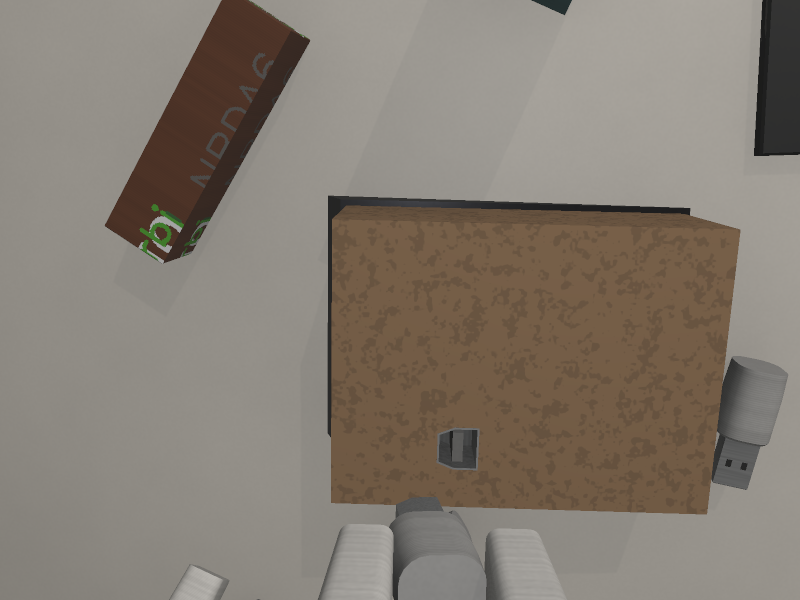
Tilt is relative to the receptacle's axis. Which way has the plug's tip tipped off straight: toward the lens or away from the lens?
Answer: Away from the lens, by 8°.
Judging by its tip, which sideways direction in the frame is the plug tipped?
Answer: Left
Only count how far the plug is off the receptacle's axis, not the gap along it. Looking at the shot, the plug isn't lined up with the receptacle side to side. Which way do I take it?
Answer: Right
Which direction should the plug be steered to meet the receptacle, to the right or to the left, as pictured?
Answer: It should be steered to the right.
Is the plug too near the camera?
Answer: No
